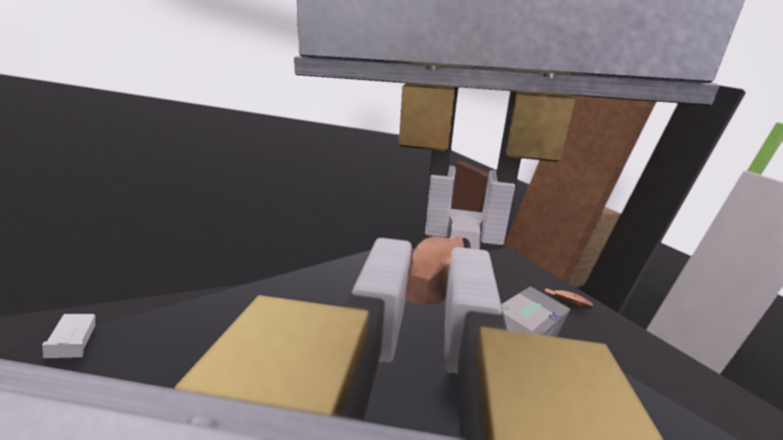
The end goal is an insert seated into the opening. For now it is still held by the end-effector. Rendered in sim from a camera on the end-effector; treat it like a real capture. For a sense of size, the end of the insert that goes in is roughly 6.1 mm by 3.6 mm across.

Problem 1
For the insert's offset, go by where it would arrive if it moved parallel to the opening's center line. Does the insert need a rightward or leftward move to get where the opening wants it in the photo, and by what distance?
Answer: Rightward, 2.0 mm
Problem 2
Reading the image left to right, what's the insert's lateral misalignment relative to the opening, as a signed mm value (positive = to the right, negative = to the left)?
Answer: -2.0 mm
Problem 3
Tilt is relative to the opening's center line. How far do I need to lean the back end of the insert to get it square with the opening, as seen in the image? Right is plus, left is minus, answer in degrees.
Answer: 9°
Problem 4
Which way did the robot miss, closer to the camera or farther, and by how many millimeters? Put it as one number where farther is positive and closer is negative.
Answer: -2.8 mm
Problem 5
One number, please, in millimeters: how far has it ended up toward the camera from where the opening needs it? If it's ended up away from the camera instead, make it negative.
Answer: +2.8 mm
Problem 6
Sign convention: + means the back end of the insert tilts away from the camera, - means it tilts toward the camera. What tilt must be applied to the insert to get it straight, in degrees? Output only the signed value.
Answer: +8
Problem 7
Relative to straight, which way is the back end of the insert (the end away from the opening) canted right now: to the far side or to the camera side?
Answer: Camera side
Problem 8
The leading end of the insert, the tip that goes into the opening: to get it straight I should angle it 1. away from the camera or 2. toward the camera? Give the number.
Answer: 2
